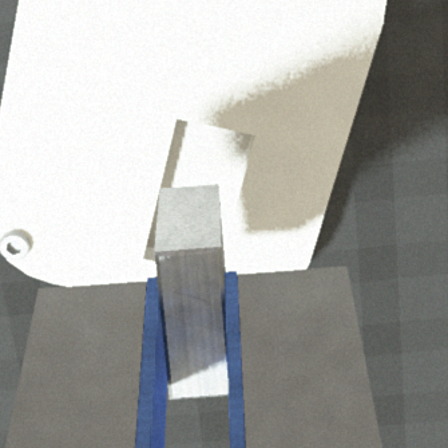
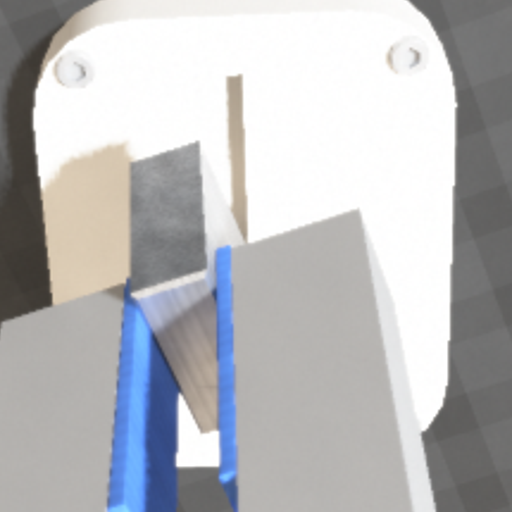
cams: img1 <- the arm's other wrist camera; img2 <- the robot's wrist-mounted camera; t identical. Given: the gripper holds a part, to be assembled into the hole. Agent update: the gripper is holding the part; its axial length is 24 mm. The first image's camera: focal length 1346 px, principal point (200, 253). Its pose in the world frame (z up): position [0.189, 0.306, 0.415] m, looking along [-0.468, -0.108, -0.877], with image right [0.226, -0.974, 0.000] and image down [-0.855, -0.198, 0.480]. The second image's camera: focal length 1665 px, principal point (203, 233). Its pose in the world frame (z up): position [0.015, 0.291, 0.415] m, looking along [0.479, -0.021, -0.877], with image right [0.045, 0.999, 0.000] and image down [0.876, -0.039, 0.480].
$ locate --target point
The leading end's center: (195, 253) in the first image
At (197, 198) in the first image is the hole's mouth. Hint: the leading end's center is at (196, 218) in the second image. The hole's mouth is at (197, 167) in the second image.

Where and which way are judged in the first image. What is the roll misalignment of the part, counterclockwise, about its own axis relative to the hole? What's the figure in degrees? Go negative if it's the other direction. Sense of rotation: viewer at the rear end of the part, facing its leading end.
18
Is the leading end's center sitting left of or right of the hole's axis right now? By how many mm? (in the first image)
0 mm
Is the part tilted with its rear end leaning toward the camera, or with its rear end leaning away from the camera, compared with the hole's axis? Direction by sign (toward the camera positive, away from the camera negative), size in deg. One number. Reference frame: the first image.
7
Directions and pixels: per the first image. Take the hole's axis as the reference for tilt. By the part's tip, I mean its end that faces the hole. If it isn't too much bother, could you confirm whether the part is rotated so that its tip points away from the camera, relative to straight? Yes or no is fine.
Yes
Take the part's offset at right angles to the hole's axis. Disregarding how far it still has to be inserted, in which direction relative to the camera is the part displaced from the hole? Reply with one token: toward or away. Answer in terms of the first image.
away
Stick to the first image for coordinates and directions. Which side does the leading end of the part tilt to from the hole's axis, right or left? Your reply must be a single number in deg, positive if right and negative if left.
0
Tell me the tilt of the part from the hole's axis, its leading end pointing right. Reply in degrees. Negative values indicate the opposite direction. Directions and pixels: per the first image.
0
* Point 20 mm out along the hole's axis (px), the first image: (197, 265)
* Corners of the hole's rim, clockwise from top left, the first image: (176, 118), (255, 135), (217, 274), (142, 259)
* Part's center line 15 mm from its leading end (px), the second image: (201, 301)
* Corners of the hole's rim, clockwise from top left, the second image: (142, 78), (242, 74), (249, 251), (154, 254)
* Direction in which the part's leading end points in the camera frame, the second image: [-0.03, -0.58, 0.81]
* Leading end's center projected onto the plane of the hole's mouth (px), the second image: (197, 159)
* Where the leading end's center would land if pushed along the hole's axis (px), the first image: (195, 204)
